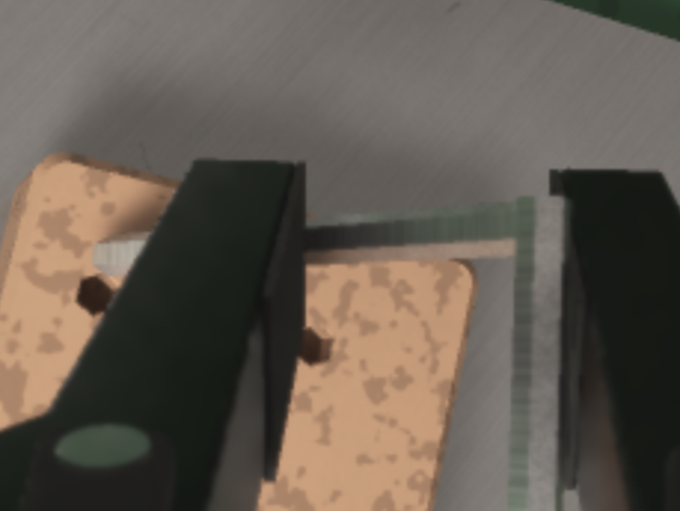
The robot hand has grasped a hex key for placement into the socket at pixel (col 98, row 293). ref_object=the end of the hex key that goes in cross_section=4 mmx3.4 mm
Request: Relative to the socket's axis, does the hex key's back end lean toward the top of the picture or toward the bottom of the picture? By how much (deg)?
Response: Down, 1°
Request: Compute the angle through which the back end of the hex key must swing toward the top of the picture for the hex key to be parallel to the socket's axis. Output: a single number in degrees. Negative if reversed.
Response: 1
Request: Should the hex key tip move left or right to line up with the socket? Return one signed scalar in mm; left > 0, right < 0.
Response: 0.5
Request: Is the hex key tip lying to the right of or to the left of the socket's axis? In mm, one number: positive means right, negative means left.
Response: 0.5
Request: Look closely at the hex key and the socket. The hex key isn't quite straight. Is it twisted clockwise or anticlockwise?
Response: anticlockwise
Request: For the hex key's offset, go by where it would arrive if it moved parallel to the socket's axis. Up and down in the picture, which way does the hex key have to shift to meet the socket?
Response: Down
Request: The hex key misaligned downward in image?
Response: No
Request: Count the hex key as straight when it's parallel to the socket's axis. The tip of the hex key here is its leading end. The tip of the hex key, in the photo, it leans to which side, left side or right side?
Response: left
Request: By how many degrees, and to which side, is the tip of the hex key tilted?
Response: 21° to the left
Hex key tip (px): x=107, y=255
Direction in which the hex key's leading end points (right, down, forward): [-0.66, 0.05, 0.75]
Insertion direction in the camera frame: [-0.35, 0.09, 0.93]
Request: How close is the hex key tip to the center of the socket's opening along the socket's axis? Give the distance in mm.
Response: Hard to tell when looking along the axis: about 0 to 7 mm. A side view would help.
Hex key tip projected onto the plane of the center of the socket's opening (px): x=104, y=257
